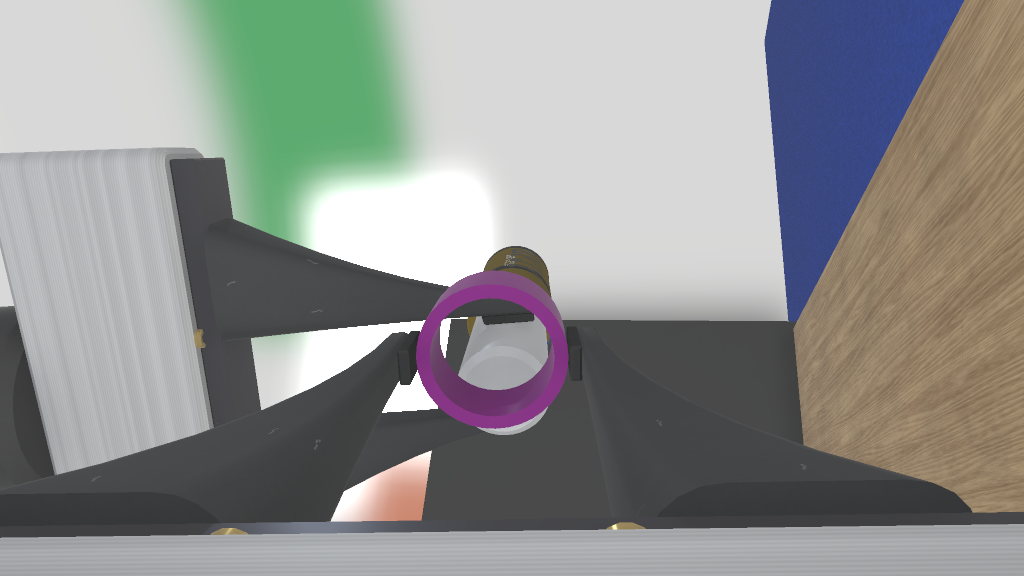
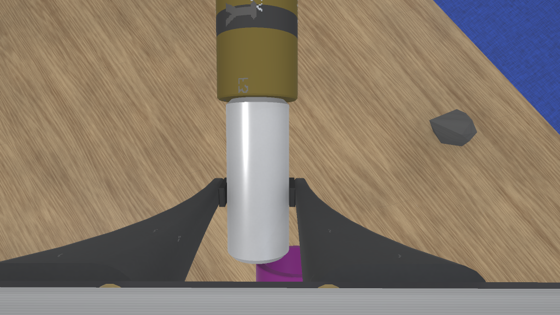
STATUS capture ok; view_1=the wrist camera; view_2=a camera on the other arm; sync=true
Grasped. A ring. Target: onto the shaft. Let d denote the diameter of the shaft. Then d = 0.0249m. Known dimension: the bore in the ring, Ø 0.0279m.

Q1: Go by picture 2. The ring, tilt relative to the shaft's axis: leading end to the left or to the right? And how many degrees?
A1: 0°
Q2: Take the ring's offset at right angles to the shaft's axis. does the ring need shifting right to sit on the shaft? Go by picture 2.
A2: no
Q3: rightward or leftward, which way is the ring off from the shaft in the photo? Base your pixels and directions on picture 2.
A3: rightward
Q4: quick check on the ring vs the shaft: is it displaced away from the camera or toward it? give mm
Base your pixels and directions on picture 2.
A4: toward the camera, 1 mm
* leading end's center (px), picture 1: (495, 337)
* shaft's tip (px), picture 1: (502, 394)
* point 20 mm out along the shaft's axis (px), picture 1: (498, 430)
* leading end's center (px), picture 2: (297, 259)
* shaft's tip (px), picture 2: (258, 253)
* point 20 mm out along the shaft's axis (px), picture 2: (258, 301)
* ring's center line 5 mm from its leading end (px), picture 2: (297, 271)
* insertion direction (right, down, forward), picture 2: [0.00, -1.00, -0.07]
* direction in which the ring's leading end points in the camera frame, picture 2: [0.00, -1.00, -0.07]
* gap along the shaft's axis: 2 mm
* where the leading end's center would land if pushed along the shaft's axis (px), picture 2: (297, 254)
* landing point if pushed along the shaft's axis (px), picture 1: (496, 335)
